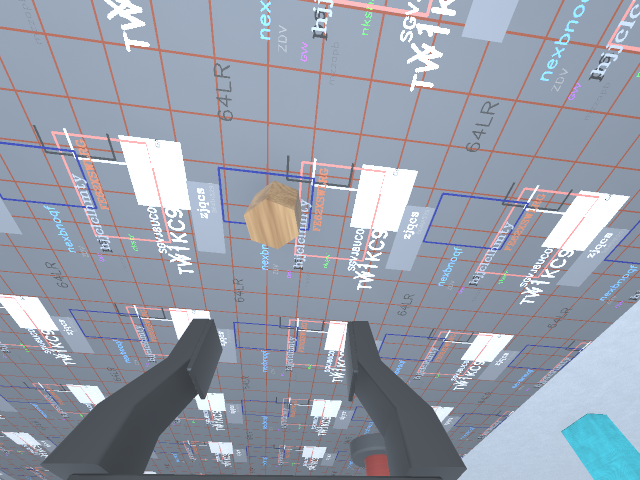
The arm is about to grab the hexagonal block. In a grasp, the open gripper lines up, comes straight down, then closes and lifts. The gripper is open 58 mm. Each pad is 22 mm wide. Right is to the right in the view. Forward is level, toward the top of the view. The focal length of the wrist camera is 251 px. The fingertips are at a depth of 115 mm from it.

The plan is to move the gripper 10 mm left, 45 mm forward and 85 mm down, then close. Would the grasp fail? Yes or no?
Yes

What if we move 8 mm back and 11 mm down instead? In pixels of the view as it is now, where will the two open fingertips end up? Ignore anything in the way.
(229, 325) and (342, 327)

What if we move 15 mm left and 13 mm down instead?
(196, 313) and (312, 314)

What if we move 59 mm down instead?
(249, 258) and (337, 259)

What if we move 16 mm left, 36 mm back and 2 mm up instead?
(201, 380) and (311, 381)
